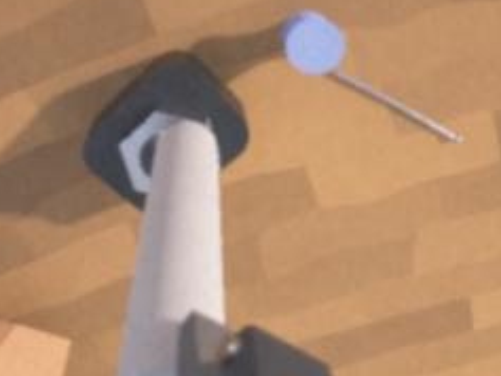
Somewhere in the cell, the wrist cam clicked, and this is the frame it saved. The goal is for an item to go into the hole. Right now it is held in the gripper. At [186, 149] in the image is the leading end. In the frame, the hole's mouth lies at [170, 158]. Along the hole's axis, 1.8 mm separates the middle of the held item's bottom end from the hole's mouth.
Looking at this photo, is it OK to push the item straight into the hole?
Not yet. Swing the item's rear end 2 deg away from the viewer, pivoting on its leading end. Move the item 6 mm to the left and 5 mm away from the viewer. Then guide it straight in.
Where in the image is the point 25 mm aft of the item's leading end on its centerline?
[184, 175]
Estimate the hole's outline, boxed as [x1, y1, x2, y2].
[139, 130, 201, 185]
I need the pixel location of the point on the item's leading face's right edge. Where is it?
[216, 150]
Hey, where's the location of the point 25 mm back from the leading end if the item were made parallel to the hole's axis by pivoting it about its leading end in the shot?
[185, 178]
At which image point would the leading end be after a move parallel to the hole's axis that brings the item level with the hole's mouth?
[186, 147]
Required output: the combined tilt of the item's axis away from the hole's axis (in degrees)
3 deg
